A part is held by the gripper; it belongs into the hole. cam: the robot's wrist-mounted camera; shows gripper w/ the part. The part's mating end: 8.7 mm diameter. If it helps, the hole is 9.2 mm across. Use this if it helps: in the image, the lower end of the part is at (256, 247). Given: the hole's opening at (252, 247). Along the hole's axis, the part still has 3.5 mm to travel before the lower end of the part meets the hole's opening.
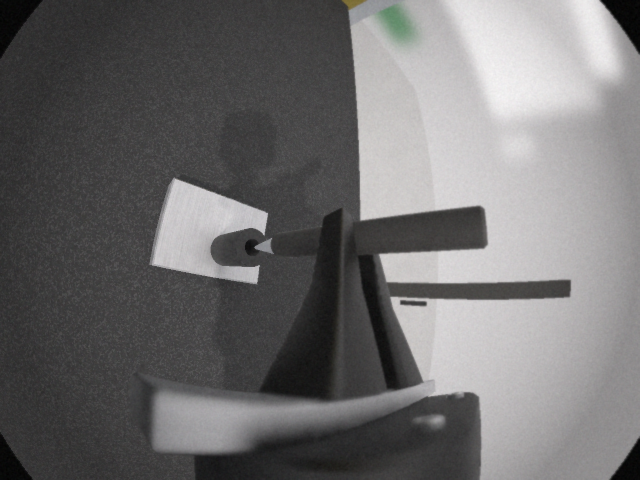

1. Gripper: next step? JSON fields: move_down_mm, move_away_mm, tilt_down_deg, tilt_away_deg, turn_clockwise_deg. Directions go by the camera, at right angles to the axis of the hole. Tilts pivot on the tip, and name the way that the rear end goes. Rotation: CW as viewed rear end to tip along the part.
{"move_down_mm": -0.2, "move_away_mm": 0.0, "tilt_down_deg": 0, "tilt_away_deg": 0, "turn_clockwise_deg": 0}
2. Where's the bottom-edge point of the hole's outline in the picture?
(253, 256)
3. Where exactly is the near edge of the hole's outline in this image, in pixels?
(244, 248)
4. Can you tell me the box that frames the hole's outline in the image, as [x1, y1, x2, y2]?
[244, 238, 259, 256]
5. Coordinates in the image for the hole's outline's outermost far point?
(259, 246)
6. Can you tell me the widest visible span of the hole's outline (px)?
18 px
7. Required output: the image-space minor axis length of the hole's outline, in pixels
15 px
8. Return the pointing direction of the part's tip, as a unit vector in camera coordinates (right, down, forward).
[-0.74, 0.06, 0.67]
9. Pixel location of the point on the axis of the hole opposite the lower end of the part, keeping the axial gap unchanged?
(256, 247)
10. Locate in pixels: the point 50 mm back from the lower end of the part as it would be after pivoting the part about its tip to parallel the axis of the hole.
(334, 240)
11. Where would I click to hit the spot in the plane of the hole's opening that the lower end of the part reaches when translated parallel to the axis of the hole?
(252, 247)
